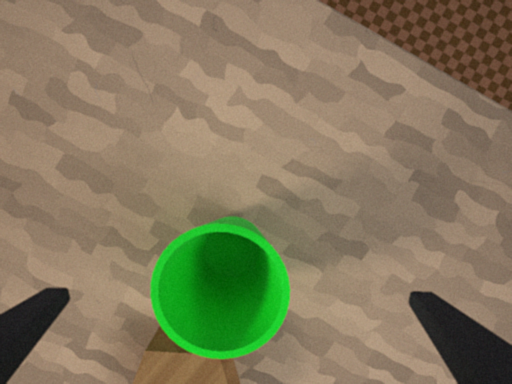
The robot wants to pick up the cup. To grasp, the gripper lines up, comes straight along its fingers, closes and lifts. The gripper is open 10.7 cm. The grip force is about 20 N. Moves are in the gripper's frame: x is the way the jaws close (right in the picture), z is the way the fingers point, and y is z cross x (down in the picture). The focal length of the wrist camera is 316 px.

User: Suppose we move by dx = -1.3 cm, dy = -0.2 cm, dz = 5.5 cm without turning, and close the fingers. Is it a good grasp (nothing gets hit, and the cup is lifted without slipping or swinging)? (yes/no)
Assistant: no

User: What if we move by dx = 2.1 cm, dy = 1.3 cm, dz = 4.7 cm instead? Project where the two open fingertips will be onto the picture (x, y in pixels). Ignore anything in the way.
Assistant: (174, 252) and (403, 255)

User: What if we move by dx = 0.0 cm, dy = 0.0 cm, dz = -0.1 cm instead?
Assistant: (67, 295) and (410, 299)

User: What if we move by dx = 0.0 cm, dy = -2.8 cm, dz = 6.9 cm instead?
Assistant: (136, 154) and (356, 156)

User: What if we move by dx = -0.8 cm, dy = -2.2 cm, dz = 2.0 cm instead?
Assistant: (64, 204) and (371, 207)

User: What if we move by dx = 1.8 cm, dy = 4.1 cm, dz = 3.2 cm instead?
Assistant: (165, 322) and (399, 324)

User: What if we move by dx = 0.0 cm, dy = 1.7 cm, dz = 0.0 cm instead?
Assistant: (79, 336) and (399, 339)

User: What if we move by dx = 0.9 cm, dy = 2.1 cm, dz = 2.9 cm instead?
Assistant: (138, 290) and (390, 293)
